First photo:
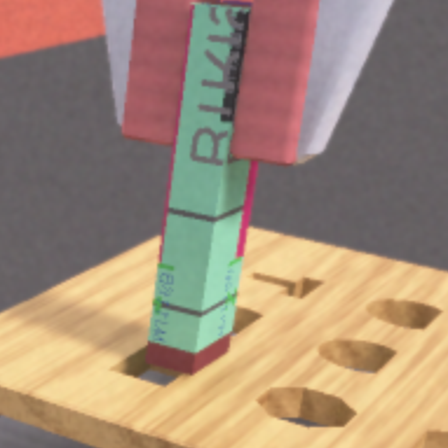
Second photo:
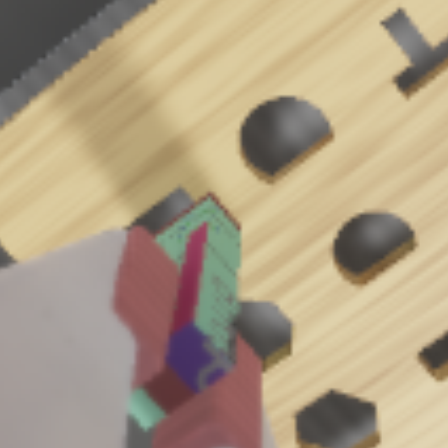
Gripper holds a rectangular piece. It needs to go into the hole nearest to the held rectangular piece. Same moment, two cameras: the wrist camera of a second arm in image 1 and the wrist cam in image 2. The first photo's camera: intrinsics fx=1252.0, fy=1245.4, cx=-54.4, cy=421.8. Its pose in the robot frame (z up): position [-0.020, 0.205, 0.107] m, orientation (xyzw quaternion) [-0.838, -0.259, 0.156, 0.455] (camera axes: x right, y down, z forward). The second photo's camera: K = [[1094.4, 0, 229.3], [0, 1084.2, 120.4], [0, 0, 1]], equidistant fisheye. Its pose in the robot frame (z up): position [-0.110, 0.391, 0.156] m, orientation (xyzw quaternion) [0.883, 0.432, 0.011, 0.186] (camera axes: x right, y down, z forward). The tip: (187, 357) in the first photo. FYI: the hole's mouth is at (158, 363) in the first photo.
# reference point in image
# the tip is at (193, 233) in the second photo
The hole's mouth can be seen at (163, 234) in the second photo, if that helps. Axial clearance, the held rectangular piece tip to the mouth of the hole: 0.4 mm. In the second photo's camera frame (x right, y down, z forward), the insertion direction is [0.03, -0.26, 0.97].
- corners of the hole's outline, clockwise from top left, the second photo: (108, 239), (180, 185), (218, 229), (146, 281)
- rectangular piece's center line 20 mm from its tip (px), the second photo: (183, 289)

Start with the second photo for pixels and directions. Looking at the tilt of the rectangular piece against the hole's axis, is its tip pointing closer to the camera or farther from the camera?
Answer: farther
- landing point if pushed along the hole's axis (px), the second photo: (193, 232)
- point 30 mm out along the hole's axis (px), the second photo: (137, 333)

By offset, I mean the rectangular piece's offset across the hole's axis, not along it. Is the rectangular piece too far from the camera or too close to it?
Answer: Too close to the camera, by 1 mm.

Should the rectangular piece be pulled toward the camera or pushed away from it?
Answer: pushed
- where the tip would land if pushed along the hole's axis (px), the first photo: (187, 360)
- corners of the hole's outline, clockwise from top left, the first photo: (107, 369), (153, 341), (208, 356), (164, 387)
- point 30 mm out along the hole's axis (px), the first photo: (192, 123)
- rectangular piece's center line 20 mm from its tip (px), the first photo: (209, 201)
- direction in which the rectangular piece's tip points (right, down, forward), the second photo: [0.02, -0.22, 0.97]
